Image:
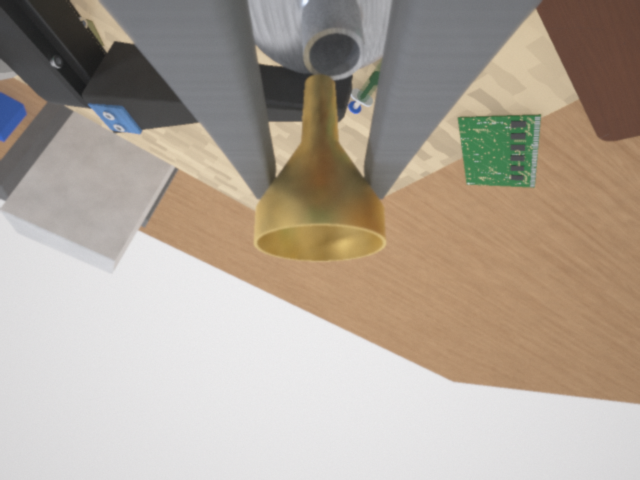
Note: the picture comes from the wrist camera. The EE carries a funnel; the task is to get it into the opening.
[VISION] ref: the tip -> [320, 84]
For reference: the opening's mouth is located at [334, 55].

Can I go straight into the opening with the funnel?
No. Tilt the funnel's rear end 4 deg right and 7 deg closer to the camera, pivoting on its tip. Shift the funnel 5 mm right and 9 mm closer to the camera. Then slide it straight in.
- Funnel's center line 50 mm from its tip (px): [320, 230]
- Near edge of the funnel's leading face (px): [318, 74]
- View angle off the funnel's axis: 52 deg
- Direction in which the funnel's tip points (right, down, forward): [0.00, -0.96, 0.29]
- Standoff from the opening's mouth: 2 mm
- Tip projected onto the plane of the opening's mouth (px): [319, 80]
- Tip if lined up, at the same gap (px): [334, 59]
